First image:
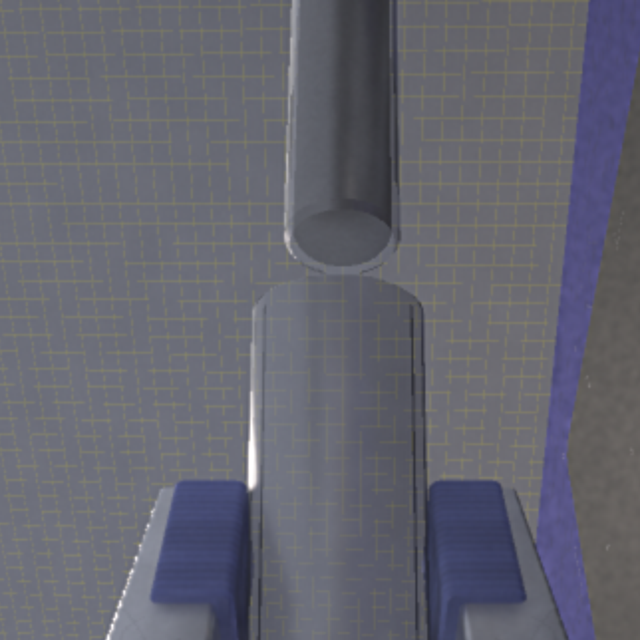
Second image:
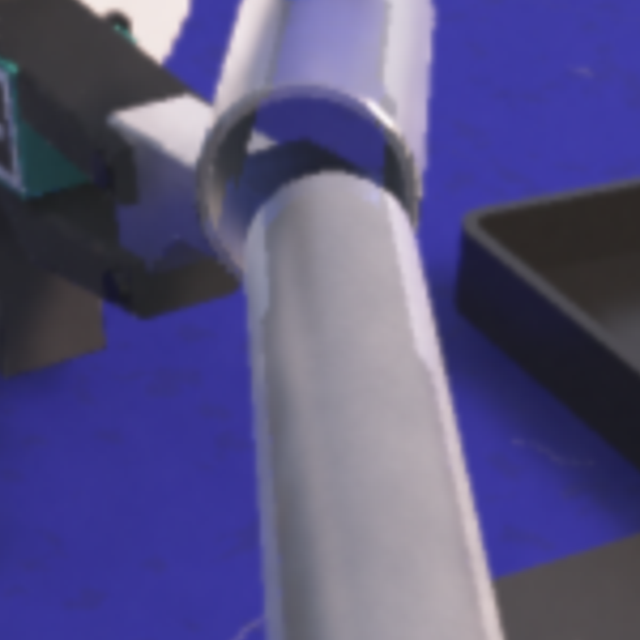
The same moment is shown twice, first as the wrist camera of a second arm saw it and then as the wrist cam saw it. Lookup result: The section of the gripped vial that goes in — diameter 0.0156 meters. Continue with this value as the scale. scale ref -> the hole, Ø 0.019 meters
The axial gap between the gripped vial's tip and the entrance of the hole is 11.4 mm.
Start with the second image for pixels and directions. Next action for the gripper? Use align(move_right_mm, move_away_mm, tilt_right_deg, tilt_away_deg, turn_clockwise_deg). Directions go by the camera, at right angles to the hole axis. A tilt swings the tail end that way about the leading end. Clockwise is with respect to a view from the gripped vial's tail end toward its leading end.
align(-2.9, 0.0, -7, 1, 0)
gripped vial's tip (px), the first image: (342, 244)
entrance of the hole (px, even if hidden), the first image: (338, 314)
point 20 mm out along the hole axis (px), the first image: (338, 173)
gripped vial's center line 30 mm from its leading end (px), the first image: (343, 67)
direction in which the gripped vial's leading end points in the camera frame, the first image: [-0.01, 0.95, -0.31]
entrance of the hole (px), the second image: (306, 199)
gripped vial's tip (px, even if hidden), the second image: (330, 254)
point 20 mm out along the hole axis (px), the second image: (291, 288)
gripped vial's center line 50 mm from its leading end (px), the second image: (370, 546)
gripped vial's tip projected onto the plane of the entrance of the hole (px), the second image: (337, 205)
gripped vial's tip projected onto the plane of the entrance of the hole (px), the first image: (342, 324)
